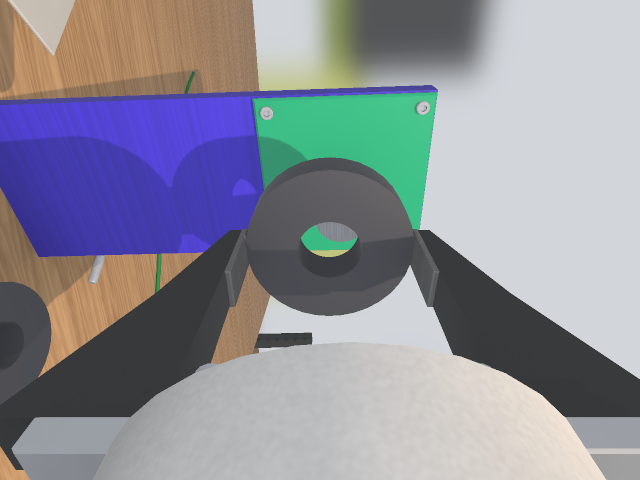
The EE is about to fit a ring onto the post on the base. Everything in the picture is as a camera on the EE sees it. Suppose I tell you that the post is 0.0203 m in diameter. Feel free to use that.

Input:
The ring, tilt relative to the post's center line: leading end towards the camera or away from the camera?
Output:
Away
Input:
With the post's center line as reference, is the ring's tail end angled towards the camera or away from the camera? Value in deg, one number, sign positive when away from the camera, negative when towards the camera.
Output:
-4
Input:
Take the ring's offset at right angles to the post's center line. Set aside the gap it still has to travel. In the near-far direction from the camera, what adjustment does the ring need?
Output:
Move it farther from the camera.
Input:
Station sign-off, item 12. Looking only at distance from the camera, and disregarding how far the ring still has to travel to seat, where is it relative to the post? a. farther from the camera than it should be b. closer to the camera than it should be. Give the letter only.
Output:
b
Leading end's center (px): (329, 232)
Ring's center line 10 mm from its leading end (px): (329, 245)
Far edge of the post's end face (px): (342, 241)
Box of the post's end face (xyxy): [315, 196, 367, 241]
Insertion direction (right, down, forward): [0.00, -0.54, 0.84]
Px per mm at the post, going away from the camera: 2.3
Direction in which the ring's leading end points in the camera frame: [0.00, -0.48, 0.88]
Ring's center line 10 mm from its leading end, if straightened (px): (329, 247)
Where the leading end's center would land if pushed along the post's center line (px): (328, 217)
